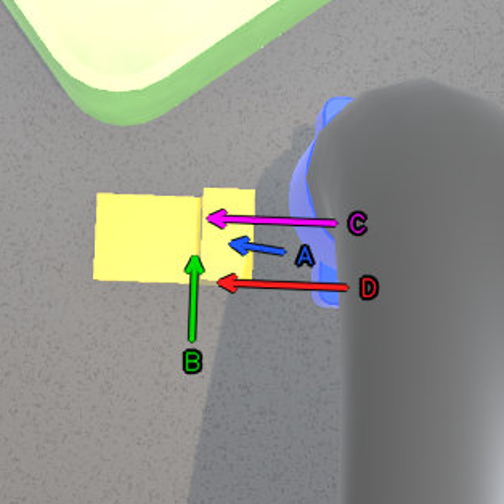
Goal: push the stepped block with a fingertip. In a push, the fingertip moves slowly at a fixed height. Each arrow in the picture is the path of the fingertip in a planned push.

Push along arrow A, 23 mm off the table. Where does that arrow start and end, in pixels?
From (282, 251) to (232, 243)

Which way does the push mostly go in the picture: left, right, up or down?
left

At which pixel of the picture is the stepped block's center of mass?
(196, 239)

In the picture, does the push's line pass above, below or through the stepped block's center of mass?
Through it

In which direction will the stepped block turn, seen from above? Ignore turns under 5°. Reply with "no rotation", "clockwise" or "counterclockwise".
no rotation
